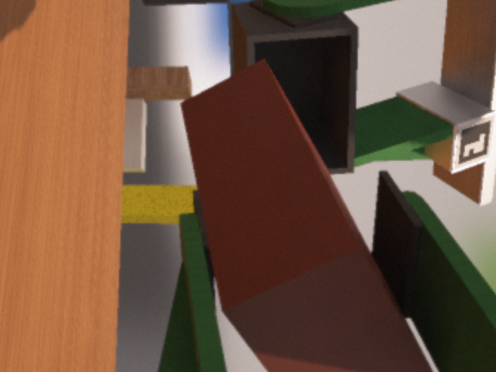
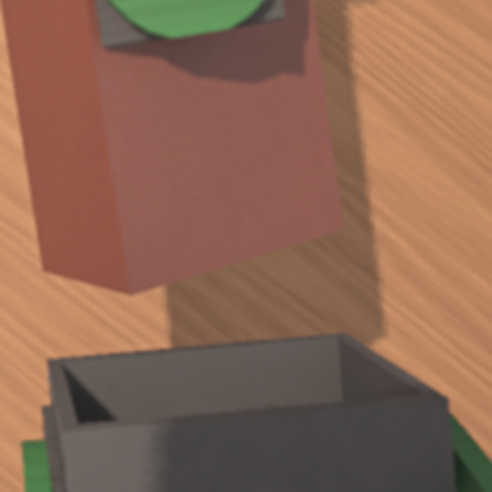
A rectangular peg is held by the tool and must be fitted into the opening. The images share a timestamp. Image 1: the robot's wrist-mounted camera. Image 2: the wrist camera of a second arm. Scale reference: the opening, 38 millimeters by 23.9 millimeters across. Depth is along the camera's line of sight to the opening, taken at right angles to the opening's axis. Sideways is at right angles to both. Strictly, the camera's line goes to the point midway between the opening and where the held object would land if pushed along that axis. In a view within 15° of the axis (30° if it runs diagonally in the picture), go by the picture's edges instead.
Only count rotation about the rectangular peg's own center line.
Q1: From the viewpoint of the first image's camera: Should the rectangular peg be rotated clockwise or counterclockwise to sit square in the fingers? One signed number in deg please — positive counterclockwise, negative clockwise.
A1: -25.7
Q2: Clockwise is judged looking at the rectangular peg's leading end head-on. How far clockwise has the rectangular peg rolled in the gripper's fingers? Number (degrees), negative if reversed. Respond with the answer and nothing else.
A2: 25.7
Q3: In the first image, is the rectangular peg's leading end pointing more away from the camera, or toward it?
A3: away
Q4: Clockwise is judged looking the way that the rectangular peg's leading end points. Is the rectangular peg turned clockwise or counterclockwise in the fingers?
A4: counterclockwise
